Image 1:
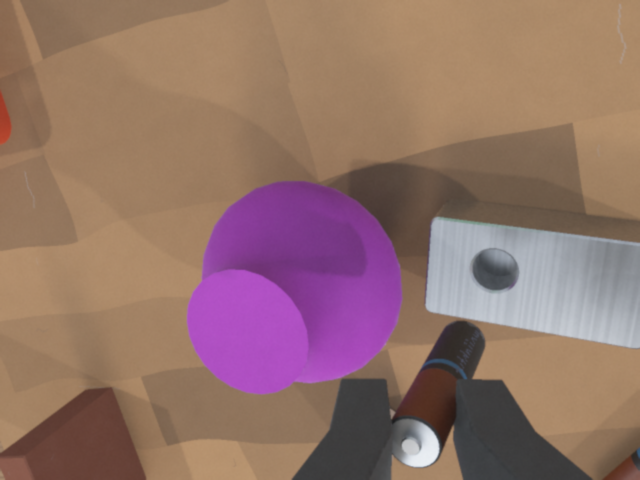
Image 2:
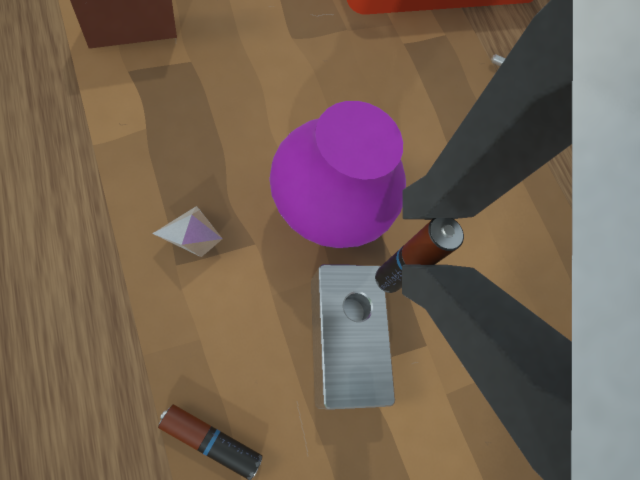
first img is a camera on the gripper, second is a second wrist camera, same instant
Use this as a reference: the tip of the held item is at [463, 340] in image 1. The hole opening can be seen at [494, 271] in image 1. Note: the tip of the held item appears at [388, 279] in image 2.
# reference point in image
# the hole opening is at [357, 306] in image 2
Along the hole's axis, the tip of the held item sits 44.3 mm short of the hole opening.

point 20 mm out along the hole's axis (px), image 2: [371, 296]
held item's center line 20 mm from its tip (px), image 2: [411, 261]
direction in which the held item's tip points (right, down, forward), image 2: [-0.23, 0.36, 0.90]
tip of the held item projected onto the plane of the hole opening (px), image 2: [355, 304]
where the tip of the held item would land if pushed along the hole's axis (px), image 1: [490, 273]
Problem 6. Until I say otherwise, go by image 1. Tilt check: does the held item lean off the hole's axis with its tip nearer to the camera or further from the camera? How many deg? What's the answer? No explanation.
further, 1 degree
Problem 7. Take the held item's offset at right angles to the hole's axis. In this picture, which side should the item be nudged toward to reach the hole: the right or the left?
It should be nudged toward the right.
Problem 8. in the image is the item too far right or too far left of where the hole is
too far left
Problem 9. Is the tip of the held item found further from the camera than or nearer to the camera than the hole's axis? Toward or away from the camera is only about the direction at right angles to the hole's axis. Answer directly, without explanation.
further
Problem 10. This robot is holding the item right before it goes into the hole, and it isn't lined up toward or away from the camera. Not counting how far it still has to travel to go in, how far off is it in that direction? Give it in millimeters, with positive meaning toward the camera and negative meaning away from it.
-1.1 mm
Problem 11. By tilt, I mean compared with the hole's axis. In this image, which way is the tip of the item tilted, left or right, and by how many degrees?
Right, 2 degrees
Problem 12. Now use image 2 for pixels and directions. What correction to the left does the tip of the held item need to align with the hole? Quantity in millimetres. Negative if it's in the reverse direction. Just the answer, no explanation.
-1.0
